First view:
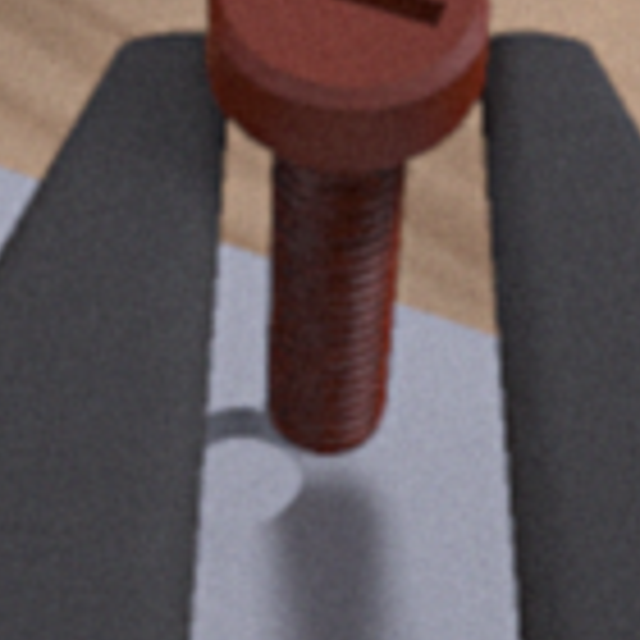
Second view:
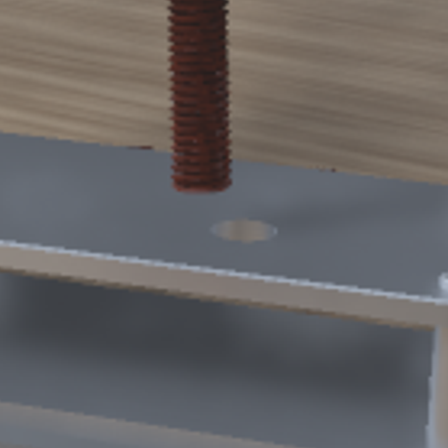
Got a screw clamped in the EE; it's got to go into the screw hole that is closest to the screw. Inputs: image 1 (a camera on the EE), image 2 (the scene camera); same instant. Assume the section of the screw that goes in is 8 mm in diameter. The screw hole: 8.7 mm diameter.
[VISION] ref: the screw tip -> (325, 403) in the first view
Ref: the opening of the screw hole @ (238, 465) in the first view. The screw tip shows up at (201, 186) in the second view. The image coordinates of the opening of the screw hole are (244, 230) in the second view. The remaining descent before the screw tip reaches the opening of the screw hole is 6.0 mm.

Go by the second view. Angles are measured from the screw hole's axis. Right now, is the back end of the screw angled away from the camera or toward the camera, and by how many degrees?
Away from the camera, 3 degrees
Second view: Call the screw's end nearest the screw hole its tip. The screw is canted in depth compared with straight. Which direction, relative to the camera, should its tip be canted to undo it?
Away from the camera
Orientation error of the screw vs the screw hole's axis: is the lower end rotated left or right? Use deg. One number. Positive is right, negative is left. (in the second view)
3
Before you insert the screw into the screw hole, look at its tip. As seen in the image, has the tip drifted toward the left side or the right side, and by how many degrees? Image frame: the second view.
The right side, 3 degrees
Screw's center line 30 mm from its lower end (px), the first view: (344, 79)
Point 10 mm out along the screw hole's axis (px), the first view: (233, 365)
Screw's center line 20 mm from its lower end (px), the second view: (198, 32)
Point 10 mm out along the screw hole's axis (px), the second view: (246, 156)
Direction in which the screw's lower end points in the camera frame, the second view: [0.02, 0.94, 0.33]
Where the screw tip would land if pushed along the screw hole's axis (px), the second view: (200, 230)
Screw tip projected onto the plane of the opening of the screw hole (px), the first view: (326, 462)
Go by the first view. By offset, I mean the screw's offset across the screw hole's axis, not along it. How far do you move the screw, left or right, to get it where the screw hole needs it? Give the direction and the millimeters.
6 mm left
